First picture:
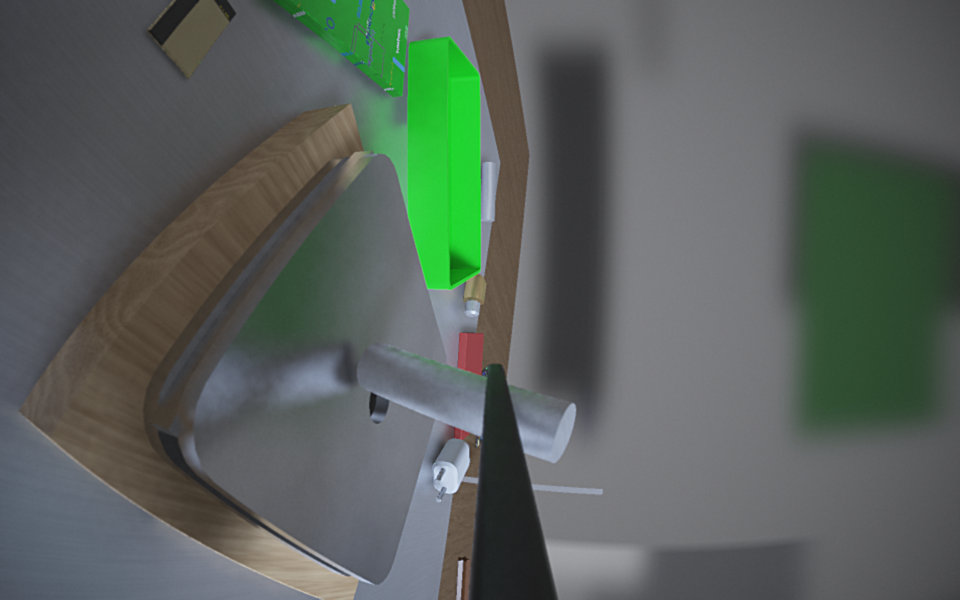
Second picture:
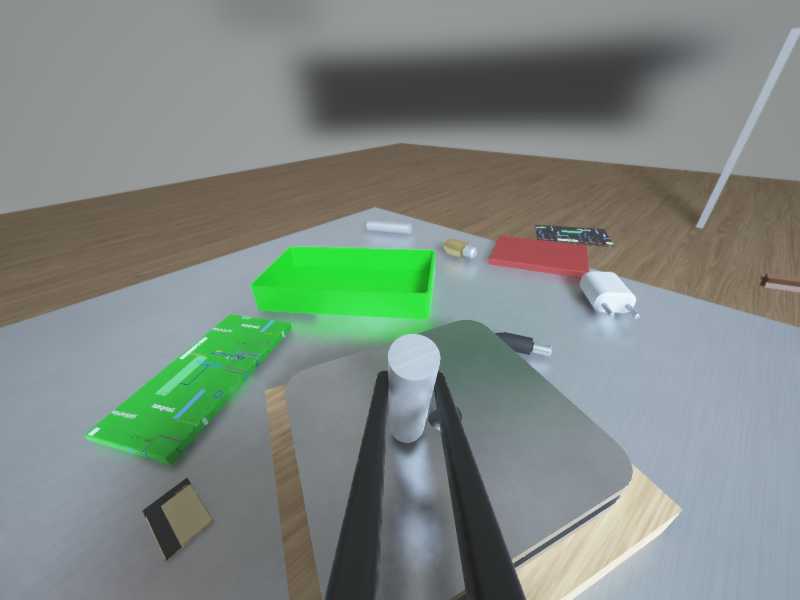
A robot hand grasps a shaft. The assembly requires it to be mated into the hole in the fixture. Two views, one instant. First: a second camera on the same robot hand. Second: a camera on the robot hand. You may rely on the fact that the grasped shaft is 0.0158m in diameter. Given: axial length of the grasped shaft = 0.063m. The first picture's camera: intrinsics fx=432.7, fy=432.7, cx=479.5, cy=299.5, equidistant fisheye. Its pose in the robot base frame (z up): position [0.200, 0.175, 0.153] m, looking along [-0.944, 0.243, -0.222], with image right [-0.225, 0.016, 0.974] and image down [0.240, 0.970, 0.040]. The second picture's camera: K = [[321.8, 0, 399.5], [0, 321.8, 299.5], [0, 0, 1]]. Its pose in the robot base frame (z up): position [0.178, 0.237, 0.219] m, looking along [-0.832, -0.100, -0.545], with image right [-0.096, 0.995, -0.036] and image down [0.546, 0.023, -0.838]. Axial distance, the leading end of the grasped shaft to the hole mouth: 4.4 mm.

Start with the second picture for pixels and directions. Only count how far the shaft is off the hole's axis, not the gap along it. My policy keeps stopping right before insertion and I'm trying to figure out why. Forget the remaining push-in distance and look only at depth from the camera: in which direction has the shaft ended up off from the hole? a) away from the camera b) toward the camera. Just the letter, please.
b
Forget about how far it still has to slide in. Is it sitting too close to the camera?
Yes
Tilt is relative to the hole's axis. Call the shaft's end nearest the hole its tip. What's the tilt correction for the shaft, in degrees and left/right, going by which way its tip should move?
4° right
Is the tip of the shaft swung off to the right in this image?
No.
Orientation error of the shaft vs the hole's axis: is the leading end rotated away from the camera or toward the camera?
away
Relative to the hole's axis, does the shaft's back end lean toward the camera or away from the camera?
toward
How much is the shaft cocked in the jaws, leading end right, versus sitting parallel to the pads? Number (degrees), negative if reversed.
0
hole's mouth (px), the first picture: [379, 400]
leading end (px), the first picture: [374, 366]
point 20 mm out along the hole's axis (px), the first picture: [433, 407]
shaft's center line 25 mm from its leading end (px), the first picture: [438, 390]
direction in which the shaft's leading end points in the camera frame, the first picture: [-0.86, -0.19, 0.48]
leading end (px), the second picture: [406, 424]
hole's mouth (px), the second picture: [444, 415]
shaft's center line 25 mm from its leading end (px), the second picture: [409, 403]
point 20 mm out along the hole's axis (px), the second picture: [446, 387]
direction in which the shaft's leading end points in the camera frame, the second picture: [-0.02, 0.63, 0.78]
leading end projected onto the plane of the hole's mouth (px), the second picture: [407, 430]
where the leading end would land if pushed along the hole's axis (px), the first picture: [362, 365]
